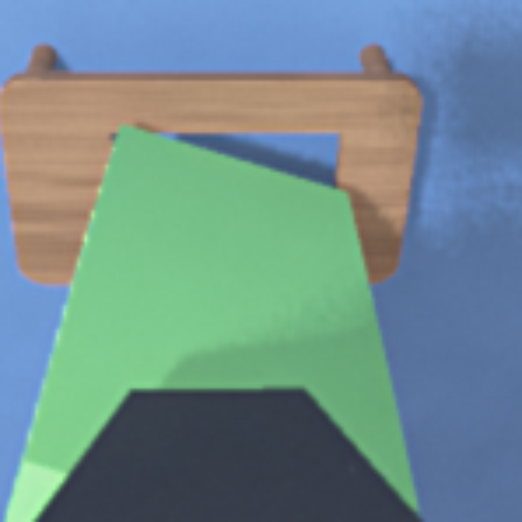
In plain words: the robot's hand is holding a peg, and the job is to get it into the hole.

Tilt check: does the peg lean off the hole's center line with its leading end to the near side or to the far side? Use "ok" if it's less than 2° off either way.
far side
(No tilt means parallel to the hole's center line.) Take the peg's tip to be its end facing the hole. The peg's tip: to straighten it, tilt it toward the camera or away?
Toward, by 9°.
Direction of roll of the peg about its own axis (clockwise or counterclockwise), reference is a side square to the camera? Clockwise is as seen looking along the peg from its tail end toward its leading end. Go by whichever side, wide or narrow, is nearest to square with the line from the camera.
clockwise
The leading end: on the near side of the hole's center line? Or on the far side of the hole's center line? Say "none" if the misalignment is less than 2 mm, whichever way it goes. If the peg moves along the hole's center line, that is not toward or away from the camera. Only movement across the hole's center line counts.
none
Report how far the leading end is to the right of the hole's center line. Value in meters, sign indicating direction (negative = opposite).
-0.002
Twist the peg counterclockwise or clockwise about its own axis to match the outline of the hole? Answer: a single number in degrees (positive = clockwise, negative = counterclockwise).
-17
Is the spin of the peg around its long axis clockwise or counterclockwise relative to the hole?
clockwise
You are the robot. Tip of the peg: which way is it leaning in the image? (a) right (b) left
a
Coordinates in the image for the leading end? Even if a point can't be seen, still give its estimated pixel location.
(217, 205)
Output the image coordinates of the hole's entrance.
(226, 180)
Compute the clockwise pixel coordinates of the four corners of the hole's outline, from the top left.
(110, 132), (342, 132), (333, 224), (115, 225)
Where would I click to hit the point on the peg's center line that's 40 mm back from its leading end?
(211, 342)
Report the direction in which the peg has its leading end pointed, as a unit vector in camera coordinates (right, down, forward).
[0.04, -0.31, 0.95]
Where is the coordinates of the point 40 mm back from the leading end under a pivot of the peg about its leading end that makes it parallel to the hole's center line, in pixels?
(222, 379)
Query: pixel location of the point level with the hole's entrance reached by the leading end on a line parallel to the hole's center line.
(216, 178)
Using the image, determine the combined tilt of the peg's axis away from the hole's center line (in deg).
10°
